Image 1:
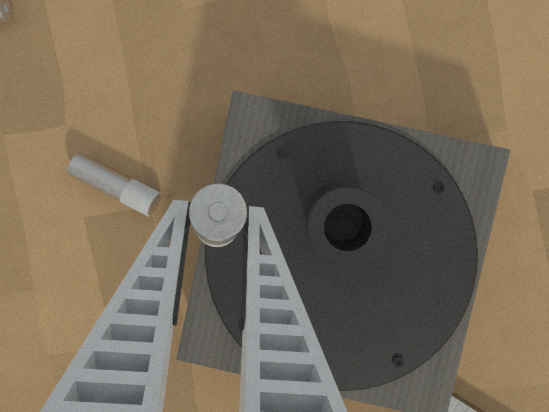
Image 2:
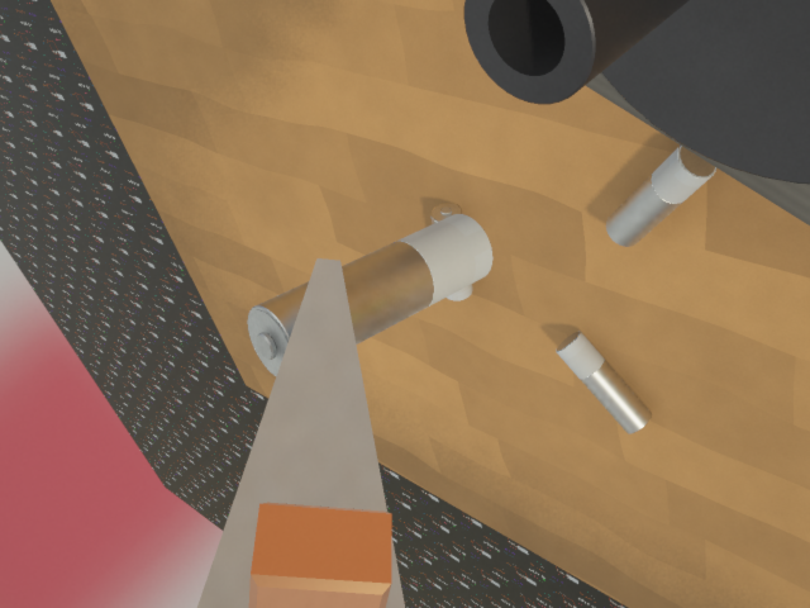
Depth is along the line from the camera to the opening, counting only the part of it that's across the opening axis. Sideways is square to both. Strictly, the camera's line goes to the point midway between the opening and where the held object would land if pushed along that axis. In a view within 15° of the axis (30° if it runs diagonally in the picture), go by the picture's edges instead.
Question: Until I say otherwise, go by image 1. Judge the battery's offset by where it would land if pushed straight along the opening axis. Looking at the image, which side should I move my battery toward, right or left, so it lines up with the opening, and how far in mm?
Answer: Right, 43 mm
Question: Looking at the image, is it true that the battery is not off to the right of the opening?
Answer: Yes
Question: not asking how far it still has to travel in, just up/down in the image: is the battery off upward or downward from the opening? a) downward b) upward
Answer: b
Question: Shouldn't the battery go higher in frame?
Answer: No
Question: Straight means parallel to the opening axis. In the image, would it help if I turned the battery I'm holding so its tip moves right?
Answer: Yes
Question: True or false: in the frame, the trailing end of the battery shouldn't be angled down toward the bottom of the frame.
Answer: False
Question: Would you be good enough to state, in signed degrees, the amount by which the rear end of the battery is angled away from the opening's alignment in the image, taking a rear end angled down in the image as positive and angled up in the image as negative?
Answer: -8.6°
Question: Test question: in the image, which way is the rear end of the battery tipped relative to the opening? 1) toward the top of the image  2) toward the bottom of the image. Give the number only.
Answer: 1
